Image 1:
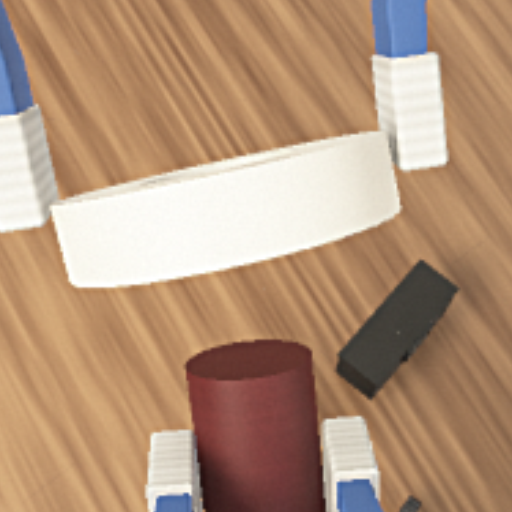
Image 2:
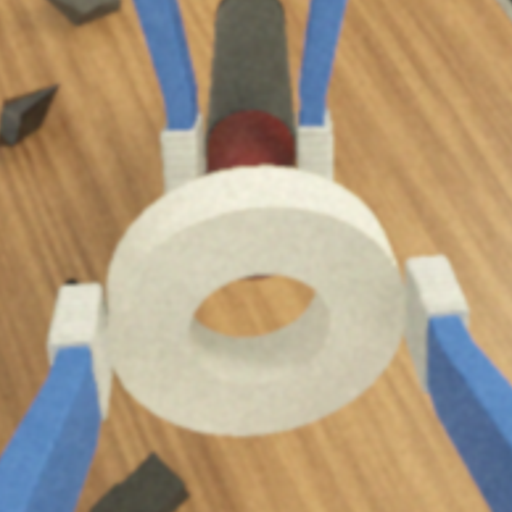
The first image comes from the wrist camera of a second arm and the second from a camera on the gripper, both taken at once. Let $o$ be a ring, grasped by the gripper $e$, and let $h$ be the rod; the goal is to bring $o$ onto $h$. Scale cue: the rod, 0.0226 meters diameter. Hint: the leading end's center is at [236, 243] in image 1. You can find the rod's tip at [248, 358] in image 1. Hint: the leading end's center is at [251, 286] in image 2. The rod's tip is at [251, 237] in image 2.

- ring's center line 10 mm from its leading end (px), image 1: [223, 185]
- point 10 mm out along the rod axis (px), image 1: [242, 304]
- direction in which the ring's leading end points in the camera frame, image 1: [0.21, 0.95, 0.21]
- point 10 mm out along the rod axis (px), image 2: [251, 263]
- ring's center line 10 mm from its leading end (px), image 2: [257, 319]
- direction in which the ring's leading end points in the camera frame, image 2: [-0.15, -0.55, 0.83]
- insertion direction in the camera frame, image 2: [-0.03, -0.49, 0.87]
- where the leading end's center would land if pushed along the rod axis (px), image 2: [251, 230]
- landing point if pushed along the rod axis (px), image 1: [249, 361]
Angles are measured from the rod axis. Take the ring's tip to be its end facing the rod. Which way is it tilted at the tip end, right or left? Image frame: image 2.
left
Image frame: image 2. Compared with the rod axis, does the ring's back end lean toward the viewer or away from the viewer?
away
